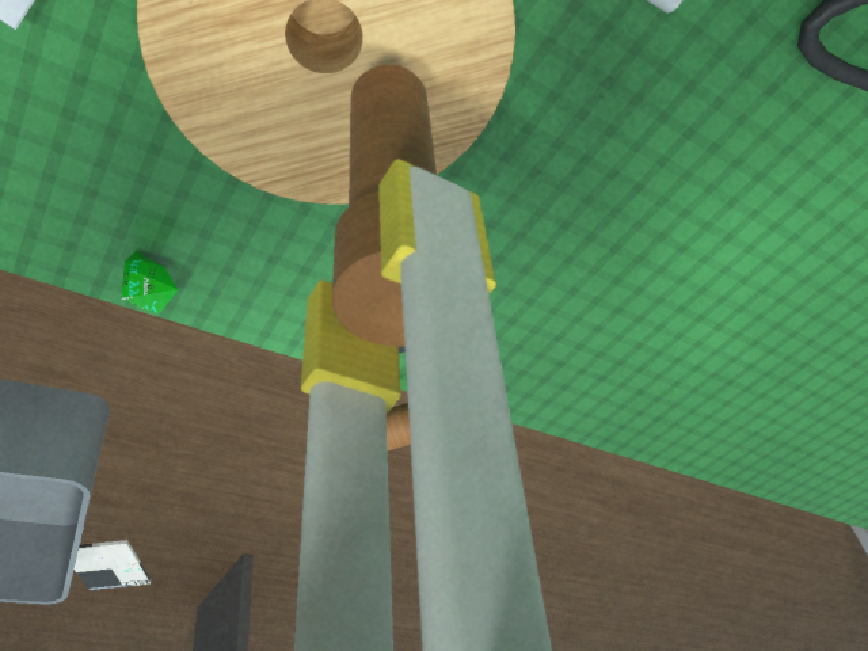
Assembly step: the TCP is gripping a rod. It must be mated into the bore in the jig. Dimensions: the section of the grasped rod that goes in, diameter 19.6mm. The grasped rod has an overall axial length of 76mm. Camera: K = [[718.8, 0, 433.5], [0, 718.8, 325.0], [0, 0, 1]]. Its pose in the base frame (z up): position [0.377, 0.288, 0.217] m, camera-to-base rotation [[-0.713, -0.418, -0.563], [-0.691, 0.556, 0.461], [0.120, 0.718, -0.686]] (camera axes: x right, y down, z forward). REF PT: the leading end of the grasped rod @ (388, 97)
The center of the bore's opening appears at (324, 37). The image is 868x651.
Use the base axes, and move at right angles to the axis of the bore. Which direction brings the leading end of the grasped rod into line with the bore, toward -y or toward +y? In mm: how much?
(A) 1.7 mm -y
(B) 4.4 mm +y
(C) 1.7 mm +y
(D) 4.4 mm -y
B

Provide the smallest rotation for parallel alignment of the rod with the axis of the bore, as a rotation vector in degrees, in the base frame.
[2, -2, 0]

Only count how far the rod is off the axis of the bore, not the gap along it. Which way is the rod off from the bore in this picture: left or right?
right

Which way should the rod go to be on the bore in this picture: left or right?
left

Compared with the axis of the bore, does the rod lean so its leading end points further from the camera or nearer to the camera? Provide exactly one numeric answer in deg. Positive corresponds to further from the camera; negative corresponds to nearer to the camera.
0

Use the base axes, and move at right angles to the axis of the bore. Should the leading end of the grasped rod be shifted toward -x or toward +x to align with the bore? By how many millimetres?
17.0 mm +x

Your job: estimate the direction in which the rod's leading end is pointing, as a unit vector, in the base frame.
[-0.03, -0.04, -1.00]

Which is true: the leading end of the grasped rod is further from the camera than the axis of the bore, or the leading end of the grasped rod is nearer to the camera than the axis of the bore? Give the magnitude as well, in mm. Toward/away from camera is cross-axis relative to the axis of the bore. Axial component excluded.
8.9 mm further

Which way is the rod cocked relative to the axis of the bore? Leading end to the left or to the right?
Right

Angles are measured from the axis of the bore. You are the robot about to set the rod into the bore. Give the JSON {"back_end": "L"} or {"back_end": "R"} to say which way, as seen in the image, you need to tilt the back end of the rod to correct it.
{"back_end": "R"}

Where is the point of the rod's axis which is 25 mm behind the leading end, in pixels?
(391, 151)

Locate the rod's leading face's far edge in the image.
(390, 124)

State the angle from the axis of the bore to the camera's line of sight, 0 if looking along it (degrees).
24

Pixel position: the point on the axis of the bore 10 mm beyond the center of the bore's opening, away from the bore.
(324, 54)

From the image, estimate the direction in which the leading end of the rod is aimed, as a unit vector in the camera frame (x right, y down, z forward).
[-0.07, -0.72, 0.69]

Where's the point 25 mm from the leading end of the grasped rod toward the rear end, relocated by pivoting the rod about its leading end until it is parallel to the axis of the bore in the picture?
(397, 150)

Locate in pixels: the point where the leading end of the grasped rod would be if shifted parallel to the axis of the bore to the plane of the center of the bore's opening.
(383, 65)
